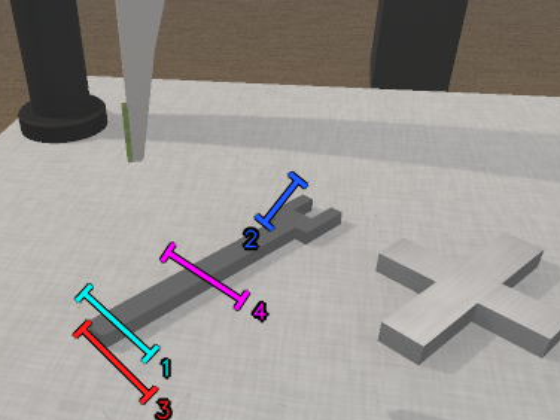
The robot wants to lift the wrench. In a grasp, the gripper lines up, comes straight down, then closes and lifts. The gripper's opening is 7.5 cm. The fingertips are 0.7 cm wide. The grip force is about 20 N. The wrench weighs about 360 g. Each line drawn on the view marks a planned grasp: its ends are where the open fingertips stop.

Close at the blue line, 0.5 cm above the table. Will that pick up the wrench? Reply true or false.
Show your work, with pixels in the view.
Open fingertips: (264, 222) and (298, 180)
Way in: clear.
The fingers overlap it by 0.5 cm from their tips.
They only catch its edge, so the first finger pushes it aside.
Answer: false
